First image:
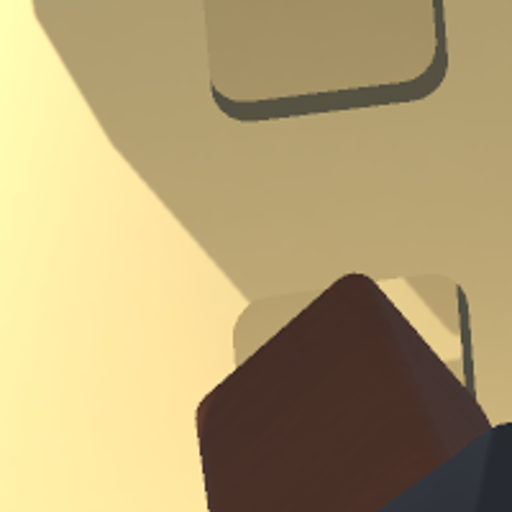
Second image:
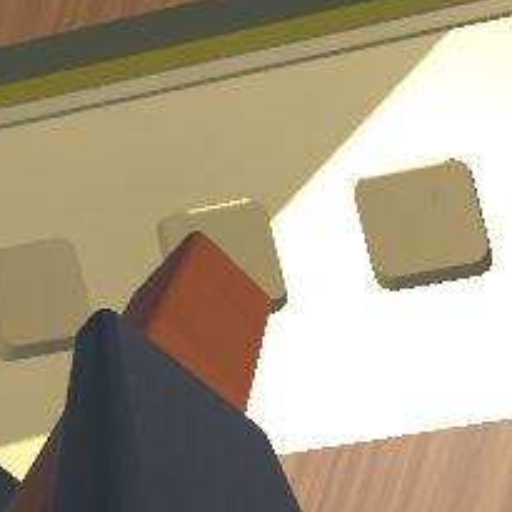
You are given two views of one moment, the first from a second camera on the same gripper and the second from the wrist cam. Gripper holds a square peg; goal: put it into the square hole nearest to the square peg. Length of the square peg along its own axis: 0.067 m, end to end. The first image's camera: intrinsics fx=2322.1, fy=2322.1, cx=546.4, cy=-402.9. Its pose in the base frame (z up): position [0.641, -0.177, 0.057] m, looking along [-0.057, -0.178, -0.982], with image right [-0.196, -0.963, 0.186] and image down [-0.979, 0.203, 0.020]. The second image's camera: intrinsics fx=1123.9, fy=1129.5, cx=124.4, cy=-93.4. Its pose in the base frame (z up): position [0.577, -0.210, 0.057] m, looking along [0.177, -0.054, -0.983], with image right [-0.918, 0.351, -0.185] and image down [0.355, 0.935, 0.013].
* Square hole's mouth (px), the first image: (358, 401)
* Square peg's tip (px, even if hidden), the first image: (340, 414)
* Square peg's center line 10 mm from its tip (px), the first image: (368, 499)
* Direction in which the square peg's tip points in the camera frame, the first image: [-0.20, 0.01, 0.98]
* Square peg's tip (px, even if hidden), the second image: (201, 299)
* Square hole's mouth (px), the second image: (221, 263)
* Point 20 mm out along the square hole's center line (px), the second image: (195, 347)
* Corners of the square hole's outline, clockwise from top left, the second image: (152, 218), (263, 195), (292, 310), (180, 330)
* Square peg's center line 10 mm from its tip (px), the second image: (184, 342)
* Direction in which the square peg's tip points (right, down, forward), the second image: [0.21, -0.01, 0.98]
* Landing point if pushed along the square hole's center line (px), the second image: (208, 279)
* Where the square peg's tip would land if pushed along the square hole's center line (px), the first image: (328, 371)
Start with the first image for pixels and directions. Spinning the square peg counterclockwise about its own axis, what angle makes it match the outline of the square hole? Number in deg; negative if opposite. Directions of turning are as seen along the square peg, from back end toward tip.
-34
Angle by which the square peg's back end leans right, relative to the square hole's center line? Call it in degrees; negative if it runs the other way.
1
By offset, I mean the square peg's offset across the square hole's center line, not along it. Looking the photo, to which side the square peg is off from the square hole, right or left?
Left
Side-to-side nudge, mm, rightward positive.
0.9 mm
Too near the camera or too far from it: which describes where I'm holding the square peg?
Too near the camera.
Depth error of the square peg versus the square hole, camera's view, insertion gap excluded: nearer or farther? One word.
nearer
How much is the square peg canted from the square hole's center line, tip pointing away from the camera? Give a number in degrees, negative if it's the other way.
1
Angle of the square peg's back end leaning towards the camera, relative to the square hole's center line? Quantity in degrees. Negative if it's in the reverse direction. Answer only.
1
